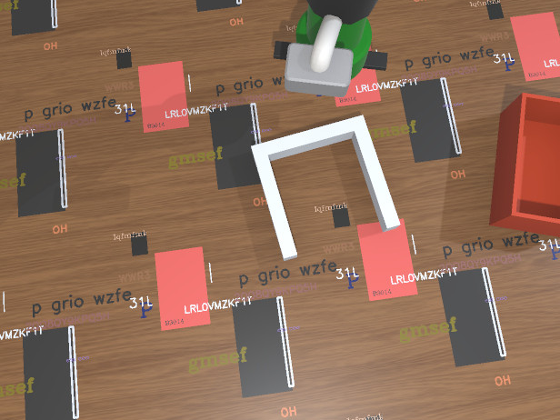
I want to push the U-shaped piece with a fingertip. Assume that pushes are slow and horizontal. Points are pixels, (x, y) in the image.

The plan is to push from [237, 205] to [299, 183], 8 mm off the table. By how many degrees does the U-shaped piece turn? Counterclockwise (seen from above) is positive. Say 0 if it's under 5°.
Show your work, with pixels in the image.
In the image, it goes mostly right.
The center of mass is at [319, 174].
The push's line passes through the center of mass.
Pushing right, through the center of mass, slides it with almost no turn.
Answer: 0
